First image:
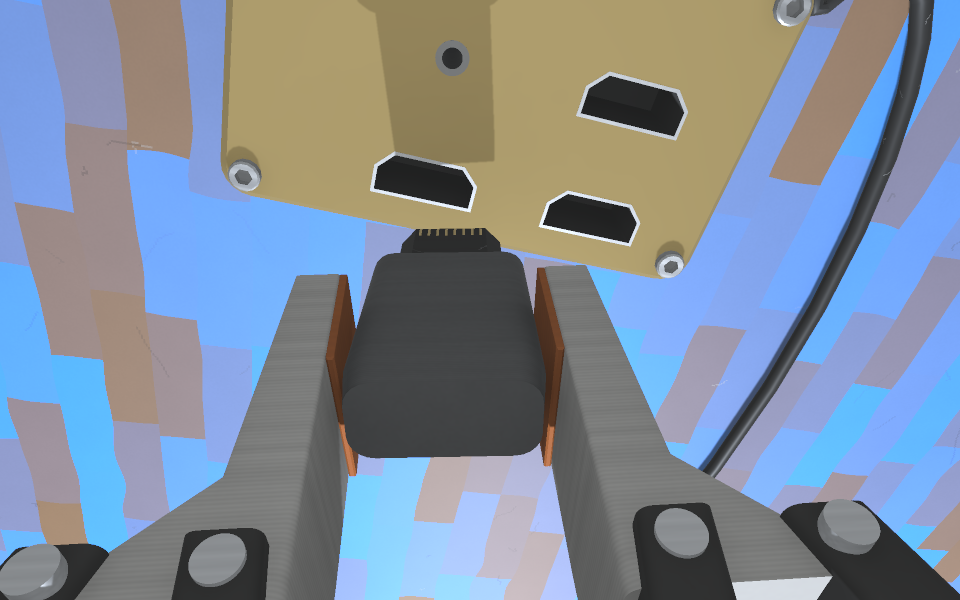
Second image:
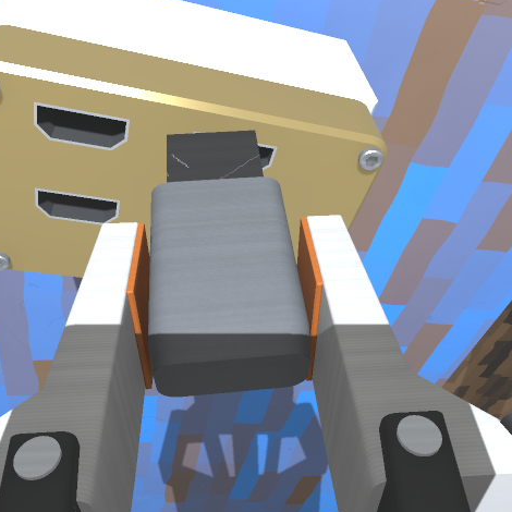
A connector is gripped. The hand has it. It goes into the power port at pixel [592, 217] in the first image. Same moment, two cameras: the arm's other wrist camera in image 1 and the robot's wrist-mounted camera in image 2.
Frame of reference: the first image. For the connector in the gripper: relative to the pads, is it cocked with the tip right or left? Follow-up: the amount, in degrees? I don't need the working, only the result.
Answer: 2° right
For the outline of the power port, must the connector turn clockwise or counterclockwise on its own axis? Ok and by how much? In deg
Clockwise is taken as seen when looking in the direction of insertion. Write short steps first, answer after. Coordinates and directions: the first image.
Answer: Across its tip, its midline runs from (402, 246) to (499, 245)
Matched to the power port, that would run from (403, 235) to (498, 256)
So it's rolled about 14° counterclockwise
=> 14° clockwise
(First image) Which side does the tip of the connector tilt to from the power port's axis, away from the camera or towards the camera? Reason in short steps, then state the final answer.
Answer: Tip at (451, 245)
50 mm back along its center line: (445, 383)
If it were straight, that would be at (455, 414)
The difference has a component of 31.4 px towards the camera
At about 5.62 px/mm, that's 31.4 / 5.62 = 5.6 mm
Its rear end leans asin(5.6 / 50) = 6° that way, so its tip points away from the camera
=> Away
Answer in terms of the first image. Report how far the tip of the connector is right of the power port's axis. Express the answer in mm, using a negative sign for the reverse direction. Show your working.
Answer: Tip at (451, 245), power port at (592, 217)
Gap along the axis ≈ 10.6 mm
Pushed straight in, it lands at (450, 223)
Its miss has a component of 139.1 px left
Scale that way ≈ 4.58 px/mm
Offset = 139.1 / 4.58 = 30.4 mm
=> -30.4
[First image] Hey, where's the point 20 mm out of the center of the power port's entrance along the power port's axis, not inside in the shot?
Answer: (612, 262)
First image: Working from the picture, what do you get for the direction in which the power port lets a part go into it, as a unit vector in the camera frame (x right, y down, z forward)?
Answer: [-0.04, -0.55, 0.83]
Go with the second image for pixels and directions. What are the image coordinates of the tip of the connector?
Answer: (211, 145)
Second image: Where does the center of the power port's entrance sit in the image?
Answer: (81, 128)
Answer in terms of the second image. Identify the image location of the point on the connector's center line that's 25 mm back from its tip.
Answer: (219, 224)
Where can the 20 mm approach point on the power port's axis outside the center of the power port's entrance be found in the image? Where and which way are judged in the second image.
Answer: (67, 177)
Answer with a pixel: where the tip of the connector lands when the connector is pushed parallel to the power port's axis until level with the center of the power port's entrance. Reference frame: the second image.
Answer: (210, 121)
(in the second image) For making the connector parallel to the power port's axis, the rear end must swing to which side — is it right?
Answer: No
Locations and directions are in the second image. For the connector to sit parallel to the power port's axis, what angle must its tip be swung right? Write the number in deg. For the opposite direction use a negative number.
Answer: 3
